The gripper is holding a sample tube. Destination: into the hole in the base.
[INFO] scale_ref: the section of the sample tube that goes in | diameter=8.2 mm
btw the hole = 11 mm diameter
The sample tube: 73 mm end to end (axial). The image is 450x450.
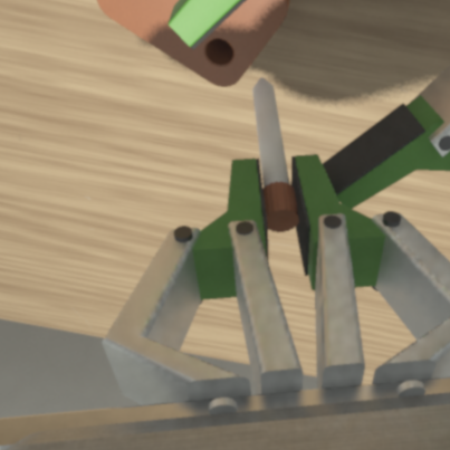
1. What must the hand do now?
Swing the sample tube's tail end 12° to the left, pivoting on its tip. Shift the sample tube 18.8 mm to the left and 3.1 mm nearer to the camera. Then slide it straight in.
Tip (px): [261, 79]
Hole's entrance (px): [219, 52]
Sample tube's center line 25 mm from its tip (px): [267, 119]
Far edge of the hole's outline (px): [215, 64]
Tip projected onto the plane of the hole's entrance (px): [262, 76]
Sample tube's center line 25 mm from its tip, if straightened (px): [252, 115]
